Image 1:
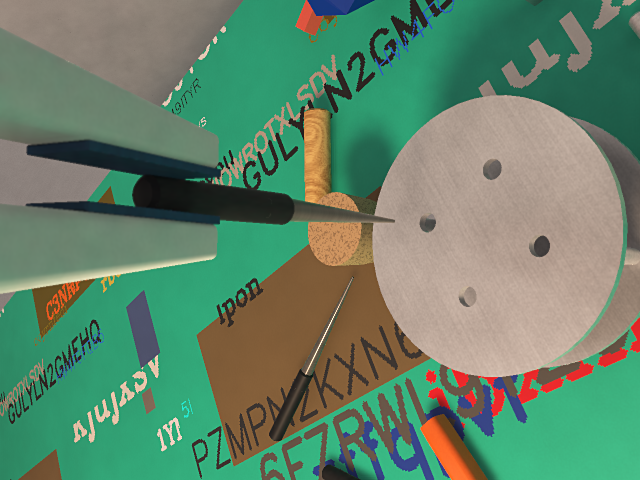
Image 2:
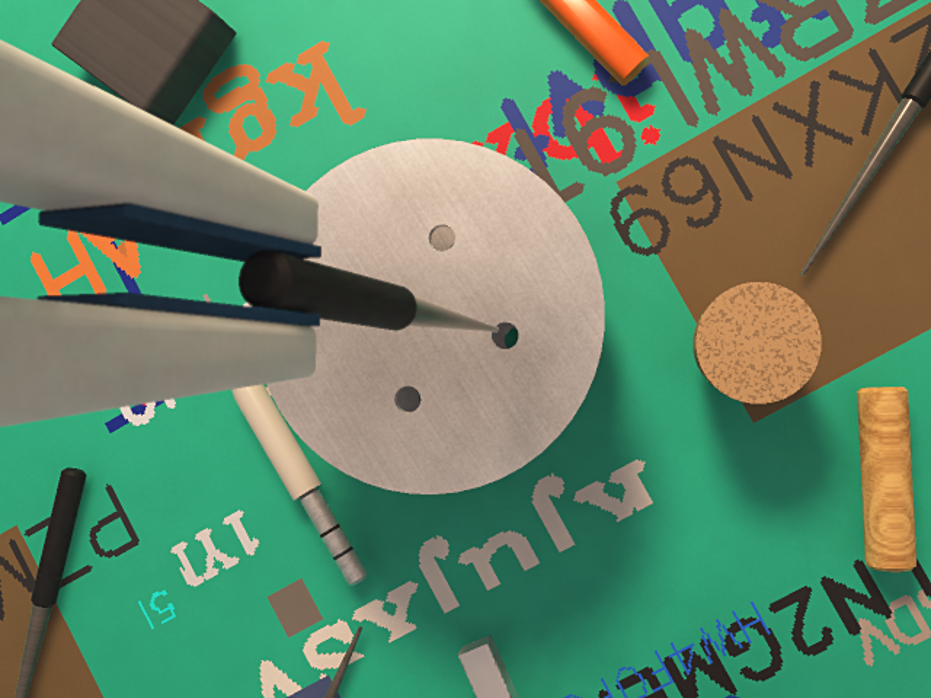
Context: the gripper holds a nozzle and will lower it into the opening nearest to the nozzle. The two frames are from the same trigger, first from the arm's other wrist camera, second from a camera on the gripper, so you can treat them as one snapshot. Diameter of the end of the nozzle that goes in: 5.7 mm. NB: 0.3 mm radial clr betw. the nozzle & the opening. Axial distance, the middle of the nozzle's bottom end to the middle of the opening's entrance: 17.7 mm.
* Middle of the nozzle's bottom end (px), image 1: (393, 221)
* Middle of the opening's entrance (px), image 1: (427, 222)
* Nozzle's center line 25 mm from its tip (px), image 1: (350, 216)
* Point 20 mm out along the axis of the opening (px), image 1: (388, 218)
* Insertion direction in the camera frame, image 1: [0.69, 0.04, 0.72]
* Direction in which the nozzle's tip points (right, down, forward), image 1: [0.55, 0.02, 0.84]
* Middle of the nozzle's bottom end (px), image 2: (496, 329)
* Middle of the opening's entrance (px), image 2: (505, 335)
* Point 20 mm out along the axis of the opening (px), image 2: (495, 332)
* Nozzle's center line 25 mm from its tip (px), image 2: (458, 321)
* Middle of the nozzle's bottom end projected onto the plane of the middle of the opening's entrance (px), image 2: (504, 332)
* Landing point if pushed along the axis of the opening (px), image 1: (427, 224)

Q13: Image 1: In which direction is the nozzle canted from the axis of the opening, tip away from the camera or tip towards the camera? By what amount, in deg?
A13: 11° away

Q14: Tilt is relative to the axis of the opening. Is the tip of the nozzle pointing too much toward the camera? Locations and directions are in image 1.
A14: No

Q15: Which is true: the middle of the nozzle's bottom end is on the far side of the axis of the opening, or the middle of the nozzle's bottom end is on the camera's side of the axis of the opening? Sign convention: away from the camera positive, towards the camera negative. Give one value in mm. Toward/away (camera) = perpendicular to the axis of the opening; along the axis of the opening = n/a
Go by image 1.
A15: -0.2

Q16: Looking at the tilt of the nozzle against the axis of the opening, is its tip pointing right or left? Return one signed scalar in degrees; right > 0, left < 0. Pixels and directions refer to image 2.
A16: 11

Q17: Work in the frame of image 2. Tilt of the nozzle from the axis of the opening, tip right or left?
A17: Right
